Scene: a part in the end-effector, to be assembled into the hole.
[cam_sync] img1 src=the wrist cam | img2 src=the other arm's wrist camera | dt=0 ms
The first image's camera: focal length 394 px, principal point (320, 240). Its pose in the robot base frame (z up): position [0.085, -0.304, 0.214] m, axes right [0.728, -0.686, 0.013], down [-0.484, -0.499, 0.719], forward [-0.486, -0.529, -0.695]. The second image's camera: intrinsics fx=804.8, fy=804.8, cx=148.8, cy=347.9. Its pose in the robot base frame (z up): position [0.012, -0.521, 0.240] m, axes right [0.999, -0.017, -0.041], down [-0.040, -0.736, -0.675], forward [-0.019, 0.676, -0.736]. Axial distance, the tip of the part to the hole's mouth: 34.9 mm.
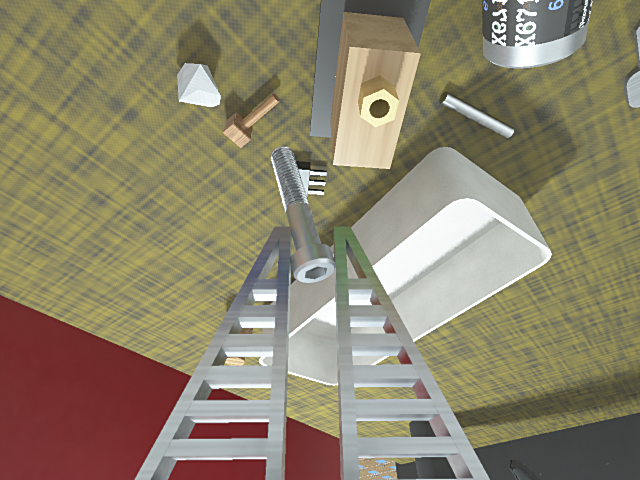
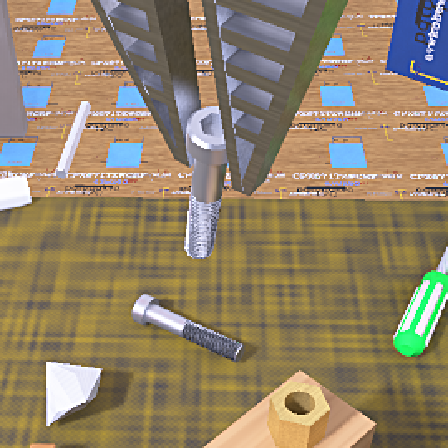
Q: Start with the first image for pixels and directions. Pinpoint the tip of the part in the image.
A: (281, 154)

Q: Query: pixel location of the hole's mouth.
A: (379, 108)

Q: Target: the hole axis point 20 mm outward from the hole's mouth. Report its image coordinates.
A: (385, 134)

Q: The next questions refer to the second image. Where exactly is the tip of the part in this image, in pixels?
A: (199, 247)

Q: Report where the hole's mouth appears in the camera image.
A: (299, 402)

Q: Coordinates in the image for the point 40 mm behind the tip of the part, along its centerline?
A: (212, 151)

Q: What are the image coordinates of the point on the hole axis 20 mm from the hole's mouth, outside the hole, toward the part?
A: (307, 355)

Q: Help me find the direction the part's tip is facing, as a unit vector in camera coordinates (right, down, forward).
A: [-0.02, 0.44, 0.90]

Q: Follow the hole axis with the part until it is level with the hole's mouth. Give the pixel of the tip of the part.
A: (198, 335)

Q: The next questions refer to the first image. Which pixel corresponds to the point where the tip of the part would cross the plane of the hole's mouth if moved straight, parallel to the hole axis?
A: (286, 106)

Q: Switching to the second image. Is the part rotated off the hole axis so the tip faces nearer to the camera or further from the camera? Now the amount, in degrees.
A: further, 16 degrees

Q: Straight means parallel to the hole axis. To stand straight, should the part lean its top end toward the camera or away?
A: away

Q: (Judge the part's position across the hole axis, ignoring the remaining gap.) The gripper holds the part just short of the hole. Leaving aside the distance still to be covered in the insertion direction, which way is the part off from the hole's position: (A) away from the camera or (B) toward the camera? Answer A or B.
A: A

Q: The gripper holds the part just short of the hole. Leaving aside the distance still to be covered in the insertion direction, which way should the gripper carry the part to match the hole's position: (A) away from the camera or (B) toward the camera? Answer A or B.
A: B

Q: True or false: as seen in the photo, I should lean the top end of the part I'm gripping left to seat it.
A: True
